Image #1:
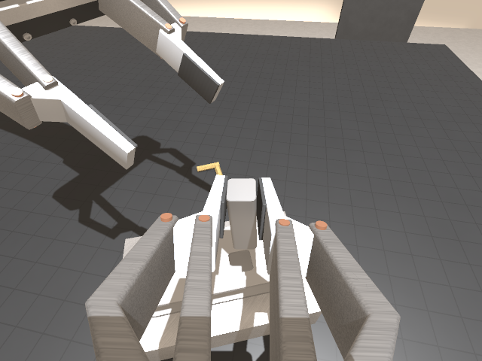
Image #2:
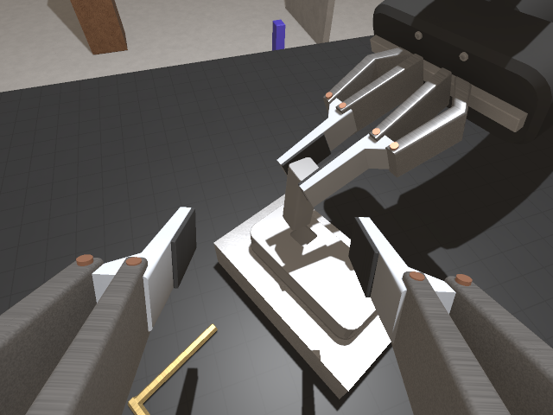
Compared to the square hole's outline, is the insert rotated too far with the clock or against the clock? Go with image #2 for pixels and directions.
with
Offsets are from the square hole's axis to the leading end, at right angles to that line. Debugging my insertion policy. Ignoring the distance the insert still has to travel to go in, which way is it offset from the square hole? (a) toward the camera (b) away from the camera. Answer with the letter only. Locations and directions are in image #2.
a
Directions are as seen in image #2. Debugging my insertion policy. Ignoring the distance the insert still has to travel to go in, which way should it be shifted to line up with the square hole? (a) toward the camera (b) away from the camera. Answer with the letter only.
b
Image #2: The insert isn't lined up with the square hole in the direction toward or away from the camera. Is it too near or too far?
Too near
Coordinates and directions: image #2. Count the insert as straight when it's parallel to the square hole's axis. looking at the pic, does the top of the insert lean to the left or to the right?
right
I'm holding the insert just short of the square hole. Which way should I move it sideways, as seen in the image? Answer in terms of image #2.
Right.
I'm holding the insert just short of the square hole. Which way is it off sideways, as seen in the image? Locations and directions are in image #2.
Left.
